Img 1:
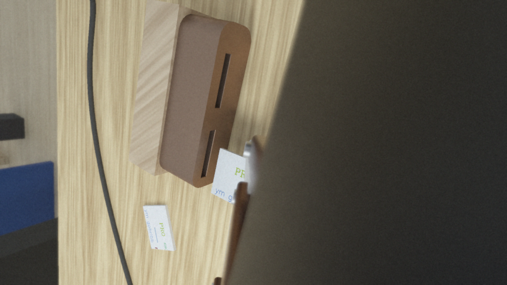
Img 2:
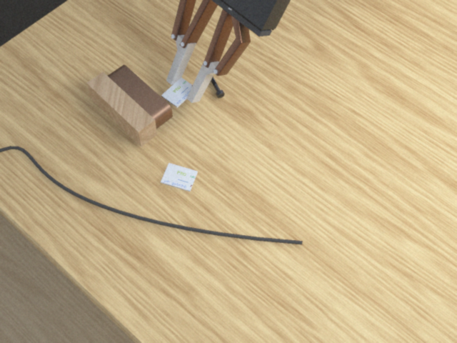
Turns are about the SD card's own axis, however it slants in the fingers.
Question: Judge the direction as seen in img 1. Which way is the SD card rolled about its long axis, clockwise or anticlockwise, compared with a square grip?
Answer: Clockwise
